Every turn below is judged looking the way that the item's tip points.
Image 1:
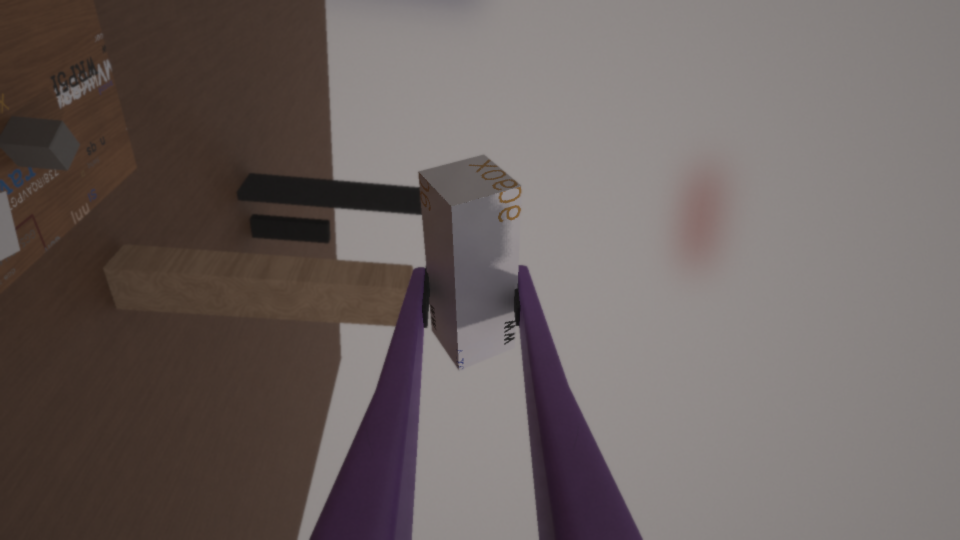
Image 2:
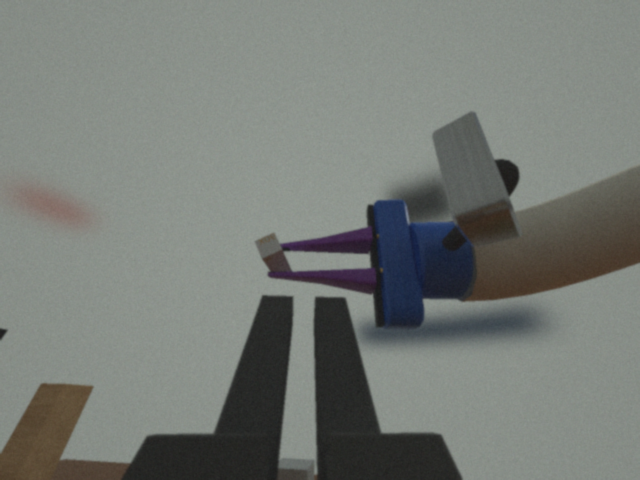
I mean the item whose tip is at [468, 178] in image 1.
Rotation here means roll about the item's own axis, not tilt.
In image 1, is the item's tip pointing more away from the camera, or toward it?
toward

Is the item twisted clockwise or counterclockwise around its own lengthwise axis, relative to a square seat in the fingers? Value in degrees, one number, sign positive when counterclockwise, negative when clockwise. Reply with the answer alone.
-27

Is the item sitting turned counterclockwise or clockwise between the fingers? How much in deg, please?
27 deg clockwise
